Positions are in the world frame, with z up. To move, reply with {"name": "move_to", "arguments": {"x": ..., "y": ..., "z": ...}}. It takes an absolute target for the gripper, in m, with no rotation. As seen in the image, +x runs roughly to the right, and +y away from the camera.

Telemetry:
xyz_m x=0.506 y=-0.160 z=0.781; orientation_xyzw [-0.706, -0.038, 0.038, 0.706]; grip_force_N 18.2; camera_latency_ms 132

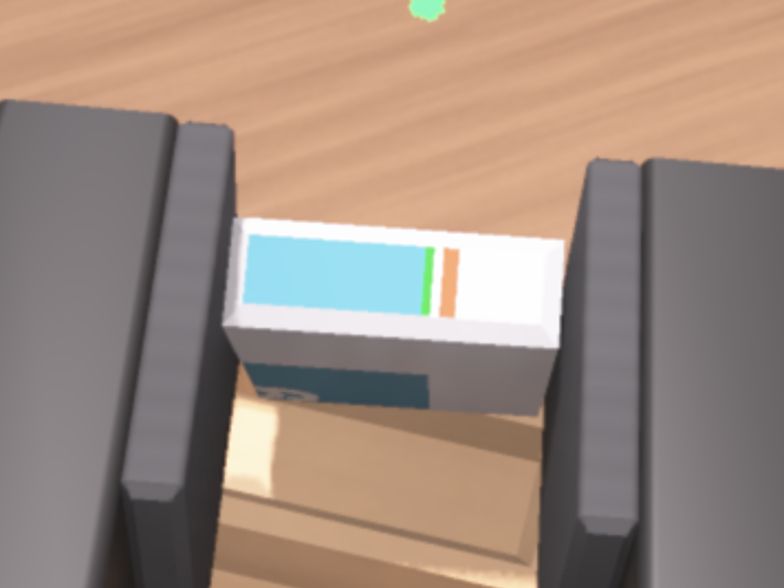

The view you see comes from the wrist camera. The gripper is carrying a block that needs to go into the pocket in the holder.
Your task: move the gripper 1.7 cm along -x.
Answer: {"name": "move_to", "arguments": {"x": 0.489, "y": -0.160, "z": 0.781}}

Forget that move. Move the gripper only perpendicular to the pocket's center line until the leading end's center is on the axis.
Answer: {"name": "move_to", "arguments": {"x": 0.505, "y": -0.164, "z": 0.781}}
